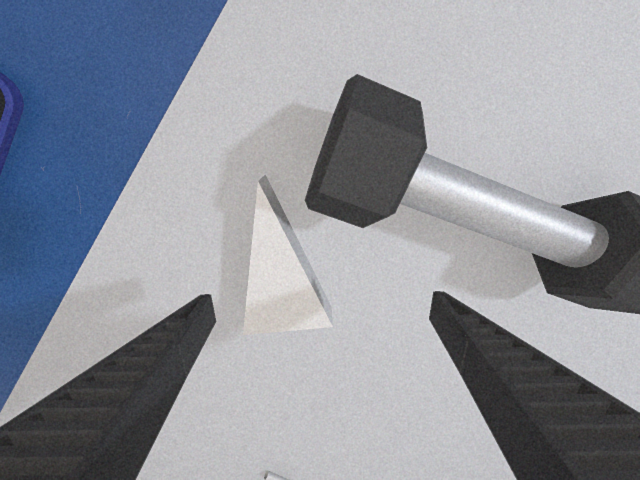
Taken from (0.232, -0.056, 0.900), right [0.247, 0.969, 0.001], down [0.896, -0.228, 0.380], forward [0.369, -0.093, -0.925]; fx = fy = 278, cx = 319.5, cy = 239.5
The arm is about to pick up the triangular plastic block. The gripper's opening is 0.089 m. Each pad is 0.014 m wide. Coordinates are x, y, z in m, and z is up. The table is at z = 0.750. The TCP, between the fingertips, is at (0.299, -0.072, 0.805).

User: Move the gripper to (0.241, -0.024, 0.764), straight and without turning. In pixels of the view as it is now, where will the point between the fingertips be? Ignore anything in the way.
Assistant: (393, 127)

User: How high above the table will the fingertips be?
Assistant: 0.014 m

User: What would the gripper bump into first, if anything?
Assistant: The dumbbell

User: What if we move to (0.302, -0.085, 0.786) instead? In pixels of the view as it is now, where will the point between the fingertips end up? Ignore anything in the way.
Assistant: (297, 294)

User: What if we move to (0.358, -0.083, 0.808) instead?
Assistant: (329, 414)
